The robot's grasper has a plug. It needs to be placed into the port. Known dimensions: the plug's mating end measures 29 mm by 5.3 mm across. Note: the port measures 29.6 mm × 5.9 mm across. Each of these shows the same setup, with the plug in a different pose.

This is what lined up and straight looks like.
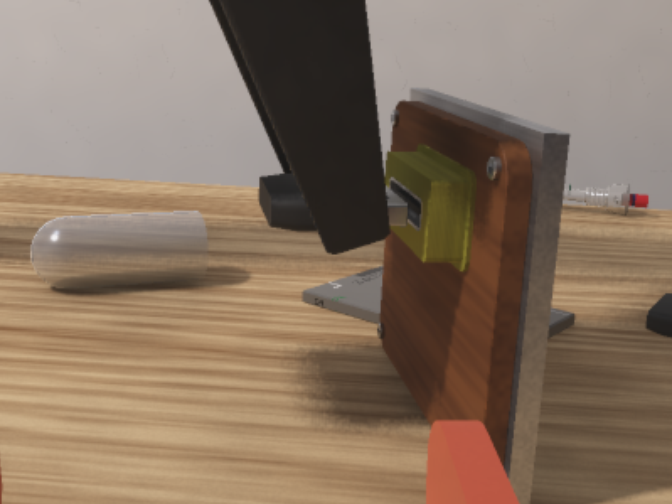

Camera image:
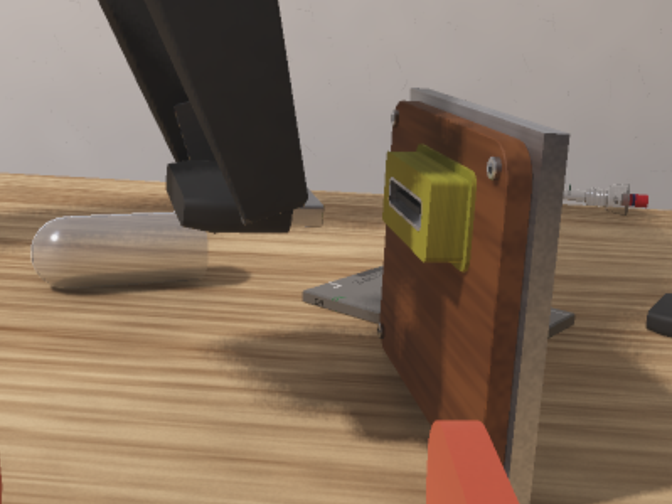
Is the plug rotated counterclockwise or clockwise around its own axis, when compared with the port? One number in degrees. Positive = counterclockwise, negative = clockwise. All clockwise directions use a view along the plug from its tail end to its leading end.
-6
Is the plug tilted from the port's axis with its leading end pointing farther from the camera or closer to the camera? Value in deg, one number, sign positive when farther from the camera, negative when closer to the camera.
+8
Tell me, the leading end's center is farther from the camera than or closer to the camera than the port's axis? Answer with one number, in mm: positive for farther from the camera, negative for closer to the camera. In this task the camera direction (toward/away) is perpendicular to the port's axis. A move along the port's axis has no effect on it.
-2
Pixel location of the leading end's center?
(305, 196)
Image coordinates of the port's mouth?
(404, 202)
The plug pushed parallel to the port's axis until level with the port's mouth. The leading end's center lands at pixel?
(406, 198)
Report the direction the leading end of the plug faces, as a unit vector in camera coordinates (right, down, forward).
[0.96, 0.02, 0.27]

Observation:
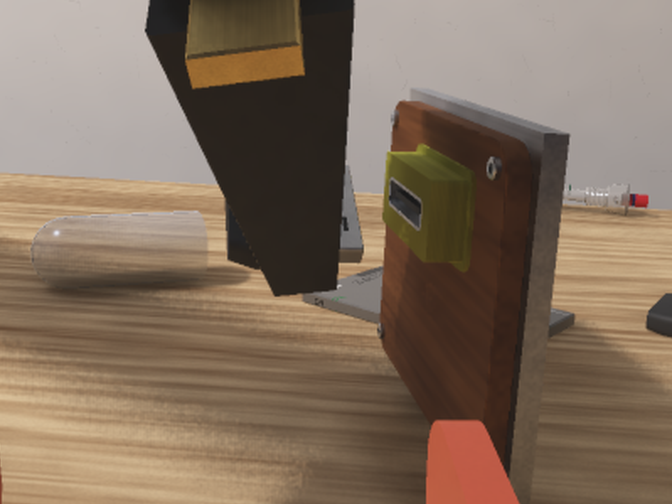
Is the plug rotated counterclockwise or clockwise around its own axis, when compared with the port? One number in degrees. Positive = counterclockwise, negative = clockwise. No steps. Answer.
-33
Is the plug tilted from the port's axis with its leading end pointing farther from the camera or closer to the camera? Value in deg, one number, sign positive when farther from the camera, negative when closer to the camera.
+1
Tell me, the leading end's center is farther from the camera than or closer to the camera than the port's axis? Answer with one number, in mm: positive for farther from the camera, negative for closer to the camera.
+3
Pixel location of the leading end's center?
(354, 212)
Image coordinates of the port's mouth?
(404, 202)
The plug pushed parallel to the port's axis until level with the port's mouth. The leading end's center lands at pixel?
(401, 212)
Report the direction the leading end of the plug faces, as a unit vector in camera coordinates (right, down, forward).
[0.99, 0.03, 0.14]

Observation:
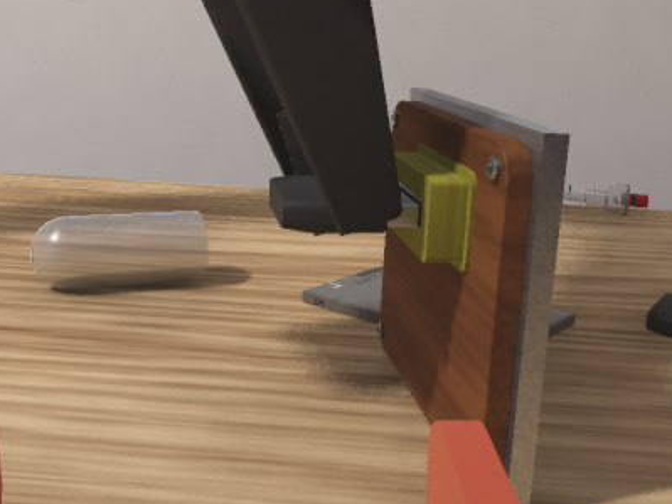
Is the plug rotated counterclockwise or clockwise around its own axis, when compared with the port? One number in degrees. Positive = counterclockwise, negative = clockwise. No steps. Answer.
0
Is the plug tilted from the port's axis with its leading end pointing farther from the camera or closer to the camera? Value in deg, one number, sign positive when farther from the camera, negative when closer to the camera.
0
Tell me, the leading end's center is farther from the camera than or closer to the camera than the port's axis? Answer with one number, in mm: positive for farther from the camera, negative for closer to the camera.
0
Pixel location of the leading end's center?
(403, 203)
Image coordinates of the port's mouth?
(404, 202)
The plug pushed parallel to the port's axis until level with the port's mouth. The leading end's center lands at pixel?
(404, 203)
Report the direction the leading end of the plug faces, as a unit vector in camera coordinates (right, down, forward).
[0.99, 0.01, 0.13]
